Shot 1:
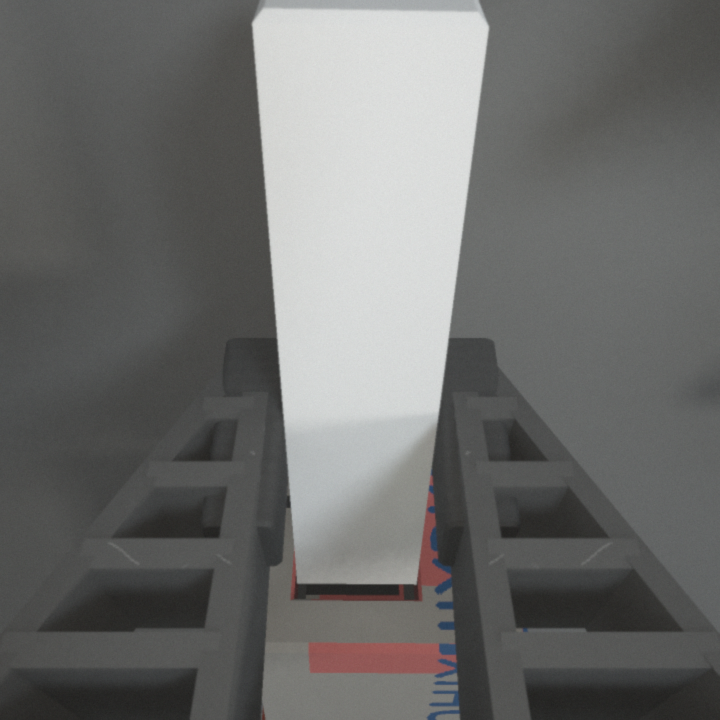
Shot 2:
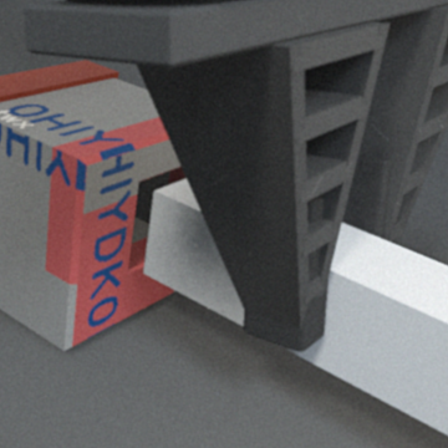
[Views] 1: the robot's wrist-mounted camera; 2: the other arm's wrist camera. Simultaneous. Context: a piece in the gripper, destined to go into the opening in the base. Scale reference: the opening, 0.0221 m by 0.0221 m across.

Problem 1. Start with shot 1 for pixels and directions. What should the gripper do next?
It's lined up and straight, so push it straight in.
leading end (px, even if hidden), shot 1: (356, 535)
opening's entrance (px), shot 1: (356, 543)
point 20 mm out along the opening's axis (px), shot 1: (358, 476)
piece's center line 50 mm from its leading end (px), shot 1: (361, 329)
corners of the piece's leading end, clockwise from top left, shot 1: (308, 494), (405, 495), (410, 582), (303, 581)
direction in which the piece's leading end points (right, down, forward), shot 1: [-0.02, 0.74, 0.67]
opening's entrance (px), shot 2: (165, 215)
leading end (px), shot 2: (174, 219)
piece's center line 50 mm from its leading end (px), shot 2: (372, 311)
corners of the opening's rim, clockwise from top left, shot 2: (140, 183), (201, 160), (188, 243), (129, 271)
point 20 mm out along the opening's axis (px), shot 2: (236, 248)
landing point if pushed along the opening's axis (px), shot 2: (166, 214)
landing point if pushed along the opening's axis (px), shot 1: (356, 544)

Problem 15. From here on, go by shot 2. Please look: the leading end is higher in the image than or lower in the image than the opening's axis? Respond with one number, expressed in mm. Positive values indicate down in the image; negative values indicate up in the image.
0

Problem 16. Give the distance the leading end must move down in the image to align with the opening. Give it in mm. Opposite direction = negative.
0
